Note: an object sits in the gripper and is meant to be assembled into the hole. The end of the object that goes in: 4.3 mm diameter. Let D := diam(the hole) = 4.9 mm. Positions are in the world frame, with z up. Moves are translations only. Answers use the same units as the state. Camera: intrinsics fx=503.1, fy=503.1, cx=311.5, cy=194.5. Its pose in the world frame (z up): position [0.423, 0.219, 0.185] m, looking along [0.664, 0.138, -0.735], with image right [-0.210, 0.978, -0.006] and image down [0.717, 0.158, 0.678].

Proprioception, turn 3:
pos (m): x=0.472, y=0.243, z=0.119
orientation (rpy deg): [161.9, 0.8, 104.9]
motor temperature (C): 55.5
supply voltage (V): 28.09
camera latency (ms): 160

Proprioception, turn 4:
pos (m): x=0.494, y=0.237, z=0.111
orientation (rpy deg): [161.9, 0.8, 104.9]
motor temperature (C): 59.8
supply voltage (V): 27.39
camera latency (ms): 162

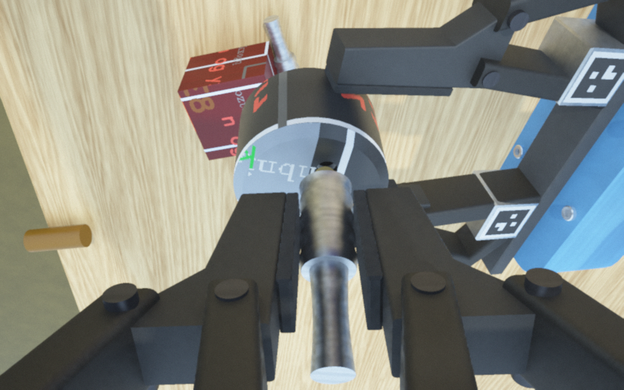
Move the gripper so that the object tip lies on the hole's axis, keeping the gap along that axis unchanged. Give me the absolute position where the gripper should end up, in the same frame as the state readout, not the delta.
x=0.495, y=0.238, z=0.111
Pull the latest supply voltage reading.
27.39 V
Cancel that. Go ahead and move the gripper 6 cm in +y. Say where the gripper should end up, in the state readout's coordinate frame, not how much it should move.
x=0.494, y=0.297, z=0.111
